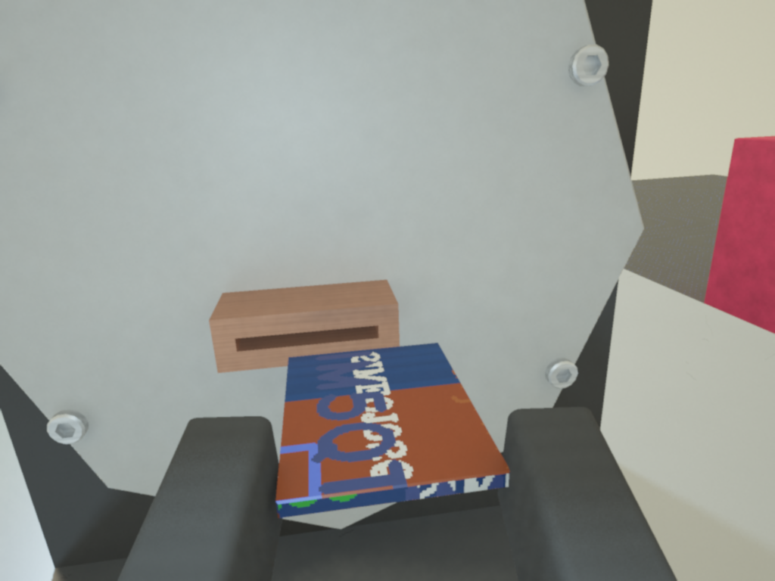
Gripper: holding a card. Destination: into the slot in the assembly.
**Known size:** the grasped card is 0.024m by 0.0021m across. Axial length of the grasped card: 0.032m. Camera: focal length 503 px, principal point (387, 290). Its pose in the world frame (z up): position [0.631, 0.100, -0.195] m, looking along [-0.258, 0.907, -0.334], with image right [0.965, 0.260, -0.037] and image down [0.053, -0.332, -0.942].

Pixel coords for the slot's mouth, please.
(308, 338)

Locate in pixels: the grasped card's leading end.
(364, 355)

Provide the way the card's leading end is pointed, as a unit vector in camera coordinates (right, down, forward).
[-0.14, -0.32, 0.94]

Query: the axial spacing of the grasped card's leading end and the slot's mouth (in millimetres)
7.5 mm

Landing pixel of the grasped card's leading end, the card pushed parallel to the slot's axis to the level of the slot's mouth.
(360, 336)

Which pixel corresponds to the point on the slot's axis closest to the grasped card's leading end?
(308, 357)

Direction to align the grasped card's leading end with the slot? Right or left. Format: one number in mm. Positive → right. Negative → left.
-9.0

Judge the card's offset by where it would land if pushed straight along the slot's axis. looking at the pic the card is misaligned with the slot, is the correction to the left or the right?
to the left

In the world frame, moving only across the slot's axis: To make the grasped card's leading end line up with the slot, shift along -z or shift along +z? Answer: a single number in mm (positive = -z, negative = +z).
-0.5

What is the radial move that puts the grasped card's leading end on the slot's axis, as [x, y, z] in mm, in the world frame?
[-8.2, -3.6, 0.5]

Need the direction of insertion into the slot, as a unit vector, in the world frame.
[-0.40, 0.92, 0.00]

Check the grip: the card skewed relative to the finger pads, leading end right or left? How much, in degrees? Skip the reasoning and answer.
left, 8°

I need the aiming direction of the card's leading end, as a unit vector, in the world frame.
[-0.40, 0.92, 0.00]

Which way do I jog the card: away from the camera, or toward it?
toward

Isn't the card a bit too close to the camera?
No

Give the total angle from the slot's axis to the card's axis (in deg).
0°
